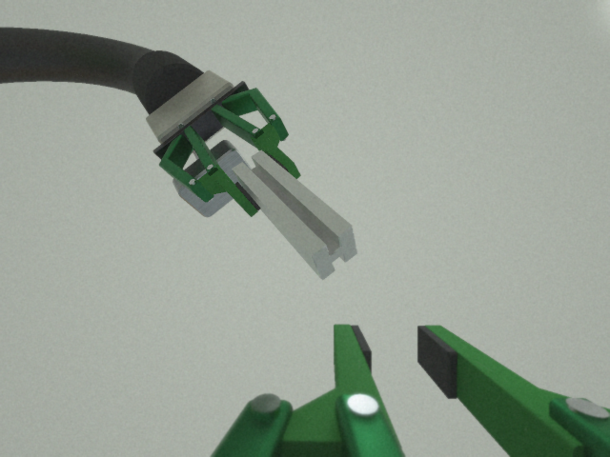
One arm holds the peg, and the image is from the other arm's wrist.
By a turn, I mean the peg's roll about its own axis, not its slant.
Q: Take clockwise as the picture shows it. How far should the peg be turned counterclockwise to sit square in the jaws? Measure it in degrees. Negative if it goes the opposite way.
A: +7.8
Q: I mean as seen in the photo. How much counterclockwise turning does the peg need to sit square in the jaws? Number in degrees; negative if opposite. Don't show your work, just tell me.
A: +7.8
